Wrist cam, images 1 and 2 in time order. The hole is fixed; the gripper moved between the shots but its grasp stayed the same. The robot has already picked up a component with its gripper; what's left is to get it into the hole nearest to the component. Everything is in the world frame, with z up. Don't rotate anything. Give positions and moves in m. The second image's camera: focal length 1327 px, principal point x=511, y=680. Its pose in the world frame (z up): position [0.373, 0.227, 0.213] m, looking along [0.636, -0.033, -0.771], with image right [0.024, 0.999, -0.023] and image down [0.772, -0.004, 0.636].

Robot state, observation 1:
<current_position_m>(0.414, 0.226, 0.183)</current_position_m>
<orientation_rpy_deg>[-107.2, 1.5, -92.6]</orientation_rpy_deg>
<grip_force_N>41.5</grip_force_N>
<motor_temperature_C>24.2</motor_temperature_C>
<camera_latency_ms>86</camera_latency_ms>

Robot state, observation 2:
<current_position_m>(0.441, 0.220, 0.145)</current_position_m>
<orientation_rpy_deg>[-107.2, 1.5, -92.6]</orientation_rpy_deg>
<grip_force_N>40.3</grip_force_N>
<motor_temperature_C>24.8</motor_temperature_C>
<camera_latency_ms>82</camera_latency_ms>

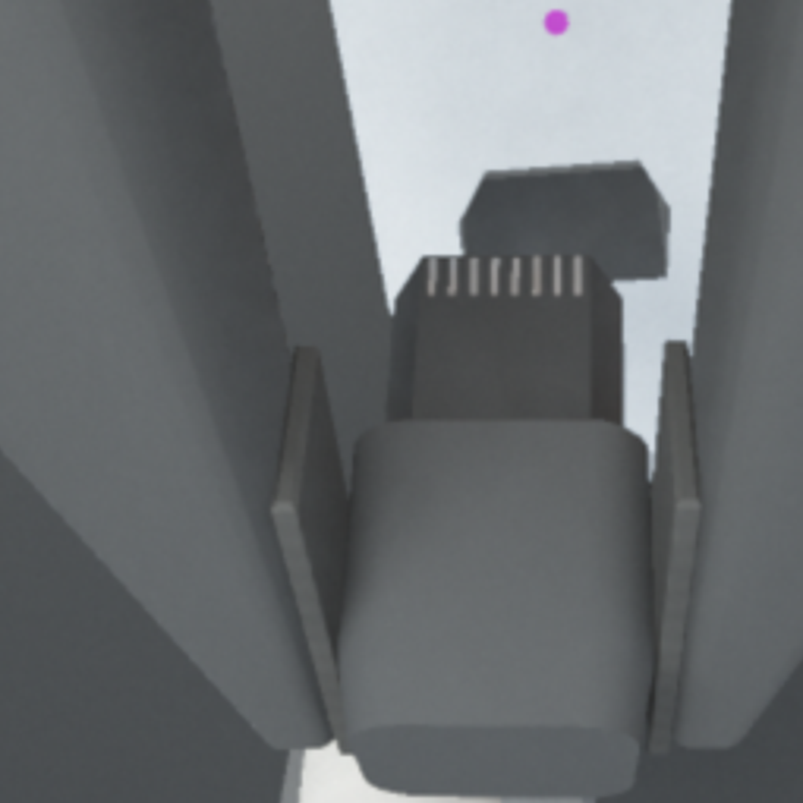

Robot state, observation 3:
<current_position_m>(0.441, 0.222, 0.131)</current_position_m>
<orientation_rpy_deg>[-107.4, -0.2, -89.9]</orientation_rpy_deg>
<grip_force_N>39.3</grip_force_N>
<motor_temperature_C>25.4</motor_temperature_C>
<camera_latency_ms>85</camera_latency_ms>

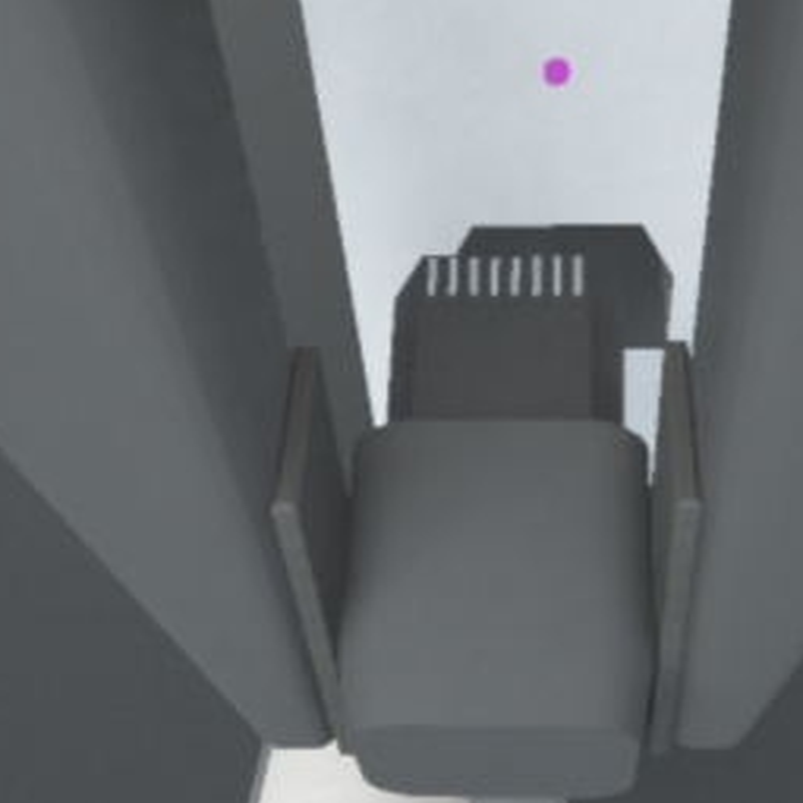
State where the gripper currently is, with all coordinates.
(0.441, 0.222, 0.131)

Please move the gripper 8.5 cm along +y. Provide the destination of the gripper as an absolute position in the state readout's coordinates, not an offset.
(0.441, 0.307, 0.131)

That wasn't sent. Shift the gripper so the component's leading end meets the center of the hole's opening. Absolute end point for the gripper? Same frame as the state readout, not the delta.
(0.441, 0.226, 0.129)
